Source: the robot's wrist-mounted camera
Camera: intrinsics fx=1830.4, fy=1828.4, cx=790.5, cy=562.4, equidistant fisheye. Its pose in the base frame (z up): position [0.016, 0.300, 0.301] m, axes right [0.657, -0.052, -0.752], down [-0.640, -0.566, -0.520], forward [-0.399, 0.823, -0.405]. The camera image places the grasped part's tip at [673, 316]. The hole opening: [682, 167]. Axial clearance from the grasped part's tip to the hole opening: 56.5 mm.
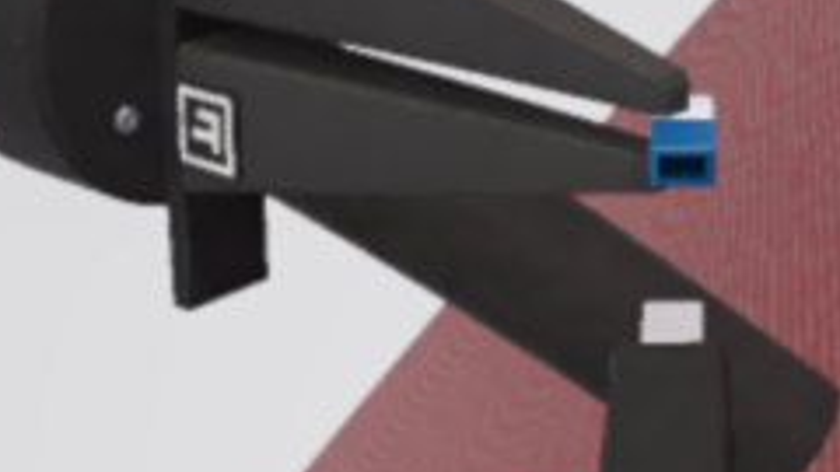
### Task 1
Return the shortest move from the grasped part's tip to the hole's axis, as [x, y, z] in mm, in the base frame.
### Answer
[1.8, 0.1, -0.3]
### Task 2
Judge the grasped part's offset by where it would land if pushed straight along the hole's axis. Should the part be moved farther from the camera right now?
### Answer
No
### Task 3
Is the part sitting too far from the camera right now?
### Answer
Yes
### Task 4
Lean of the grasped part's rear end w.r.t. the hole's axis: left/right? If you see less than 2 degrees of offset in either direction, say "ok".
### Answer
ok
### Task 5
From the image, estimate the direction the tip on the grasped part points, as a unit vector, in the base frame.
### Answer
[-0.04, 1.00, -0.05]
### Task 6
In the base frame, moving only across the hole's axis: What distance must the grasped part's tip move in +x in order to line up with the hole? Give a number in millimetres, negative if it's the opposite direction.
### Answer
1.8
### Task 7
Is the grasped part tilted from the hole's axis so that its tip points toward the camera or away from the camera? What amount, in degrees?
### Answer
toward, 2 degrees
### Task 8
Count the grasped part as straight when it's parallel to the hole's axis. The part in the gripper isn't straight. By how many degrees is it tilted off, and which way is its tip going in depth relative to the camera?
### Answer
2°, tip toward the camera
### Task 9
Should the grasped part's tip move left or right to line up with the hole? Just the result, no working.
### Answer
right
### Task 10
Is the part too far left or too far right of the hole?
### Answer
left
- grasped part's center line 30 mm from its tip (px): [668, 432]
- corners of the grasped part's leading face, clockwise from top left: [644, 302], [702, 301], [702, 329], [645, 330]
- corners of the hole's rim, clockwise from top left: [658, 155], [706, 155], [706, 180], [658, 180]
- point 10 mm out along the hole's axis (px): [682, 188]
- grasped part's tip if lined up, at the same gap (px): [685, 306]
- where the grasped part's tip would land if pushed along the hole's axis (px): [672, 175]
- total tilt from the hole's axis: 2 degrees
